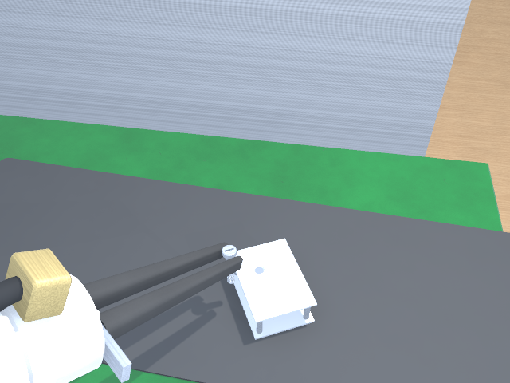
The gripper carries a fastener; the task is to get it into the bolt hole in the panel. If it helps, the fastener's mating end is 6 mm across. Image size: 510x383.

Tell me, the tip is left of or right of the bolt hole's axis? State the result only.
Left
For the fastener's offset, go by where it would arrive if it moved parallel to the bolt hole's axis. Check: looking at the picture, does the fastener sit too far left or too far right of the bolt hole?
Too far left
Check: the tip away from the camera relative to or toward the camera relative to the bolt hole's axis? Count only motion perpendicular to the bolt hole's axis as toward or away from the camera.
Toward
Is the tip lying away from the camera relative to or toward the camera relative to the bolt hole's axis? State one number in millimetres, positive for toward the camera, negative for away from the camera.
12
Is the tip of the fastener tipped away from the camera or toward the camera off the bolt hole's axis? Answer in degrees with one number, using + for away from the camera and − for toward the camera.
-1.2
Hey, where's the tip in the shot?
(231, 281)
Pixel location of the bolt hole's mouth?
(259, 269)
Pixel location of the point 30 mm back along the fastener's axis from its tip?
(229, 258)
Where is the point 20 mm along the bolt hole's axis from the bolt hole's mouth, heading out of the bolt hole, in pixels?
(259, 254)
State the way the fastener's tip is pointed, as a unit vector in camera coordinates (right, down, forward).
[0.01, 0.72, 0.70]
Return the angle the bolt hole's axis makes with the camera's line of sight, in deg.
37.0°
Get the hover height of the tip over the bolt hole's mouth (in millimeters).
0 mm
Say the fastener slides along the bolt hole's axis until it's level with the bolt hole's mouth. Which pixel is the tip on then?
(231, 281)
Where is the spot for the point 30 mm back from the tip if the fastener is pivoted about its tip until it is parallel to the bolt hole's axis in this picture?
(230, 258)
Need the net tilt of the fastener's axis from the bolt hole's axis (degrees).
1.6°
